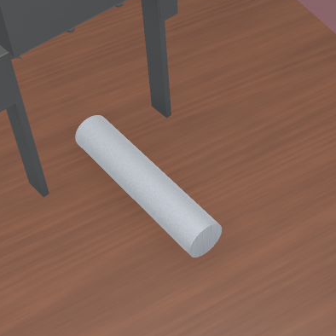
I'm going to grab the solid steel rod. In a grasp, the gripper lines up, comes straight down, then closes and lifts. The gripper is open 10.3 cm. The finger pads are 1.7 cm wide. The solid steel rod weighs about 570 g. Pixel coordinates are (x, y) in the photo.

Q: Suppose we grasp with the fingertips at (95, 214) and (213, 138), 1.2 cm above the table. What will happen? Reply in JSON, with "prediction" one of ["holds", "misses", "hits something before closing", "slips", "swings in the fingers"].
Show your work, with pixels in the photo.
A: Way in: clear.
The fingers overlap it by 1.5 cm from their tips.
Width at the pads: 2.6 cm
Once gripped, the pads press on it head-on.
Weight: about 570 g
Center of mass: (144, 182), 0.0 cm horizontally from the middle of where it's gripped
The pads can hold that.
Answer: {"prediction": "holds"}
